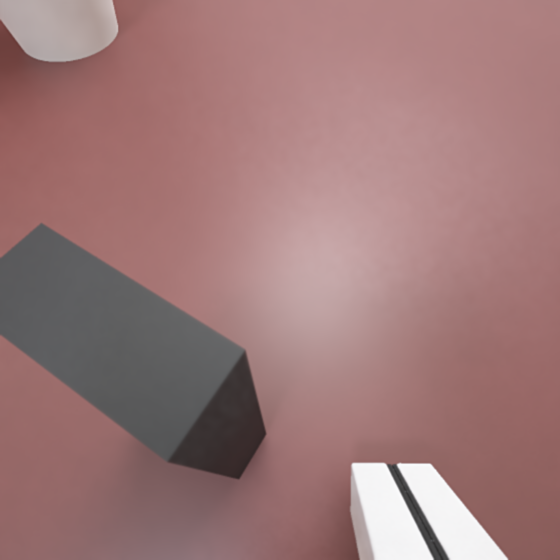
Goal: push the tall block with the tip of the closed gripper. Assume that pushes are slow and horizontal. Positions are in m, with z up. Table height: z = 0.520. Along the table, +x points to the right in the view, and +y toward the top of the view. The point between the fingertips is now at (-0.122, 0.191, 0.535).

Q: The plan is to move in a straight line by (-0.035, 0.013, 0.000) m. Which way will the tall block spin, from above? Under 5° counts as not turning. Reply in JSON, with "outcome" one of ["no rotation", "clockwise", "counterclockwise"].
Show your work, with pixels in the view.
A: The push goes from (390, 489) to (248, 433).
In the view, it goes mostly left.
The center of mass is at (173, 393). Projected to the push's height, it's at (194, 413).
The push's line passes through the center of mass.
Pushing left, through the center of mass, slides it with almost no turn.
Answer: {"outcome": "no rotation"}
